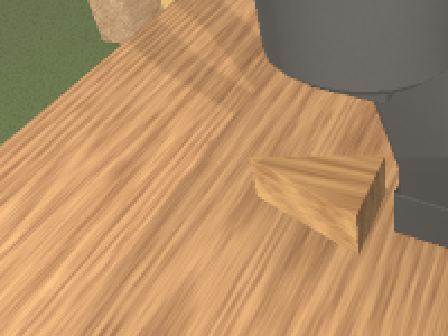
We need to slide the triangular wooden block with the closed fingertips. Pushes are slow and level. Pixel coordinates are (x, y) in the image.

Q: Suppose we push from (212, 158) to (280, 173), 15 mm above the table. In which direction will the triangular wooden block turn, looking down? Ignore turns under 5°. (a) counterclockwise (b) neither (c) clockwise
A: b

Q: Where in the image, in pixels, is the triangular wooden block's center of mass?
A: (331, 194)

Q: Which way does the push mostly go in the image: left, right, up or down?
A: right
